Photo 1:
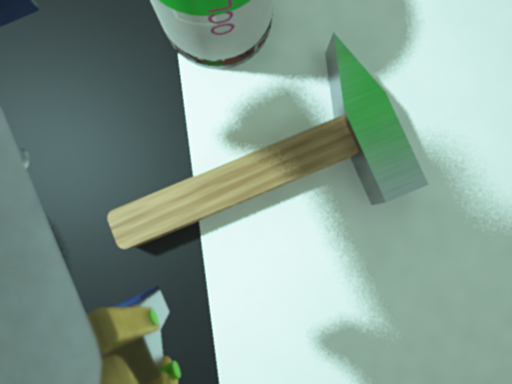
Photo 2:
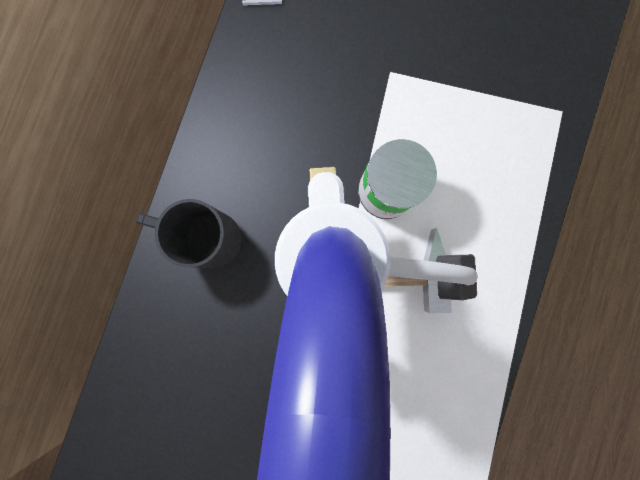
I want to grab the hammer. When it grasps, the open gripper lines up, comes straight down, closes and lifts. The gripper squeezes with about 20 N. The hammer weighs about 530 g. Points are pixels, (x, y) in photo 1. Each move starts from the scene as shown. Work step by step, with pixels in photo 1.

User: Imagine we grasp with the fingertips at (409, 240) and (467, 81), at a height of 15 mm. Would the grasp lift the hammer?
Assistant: Way in: clear.
The fingers overlap it by 12 mm from their tips.
They only catch its edge, so the first finger pushes it aside.
Answer: No

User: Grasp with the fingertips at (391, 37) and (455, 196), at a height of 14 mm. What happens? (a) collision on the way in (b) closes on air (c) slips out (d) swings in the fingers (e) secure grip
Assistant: Way in: clear.
Between the pads: nothing. They close 9 mm to the side of it.
Answer: b
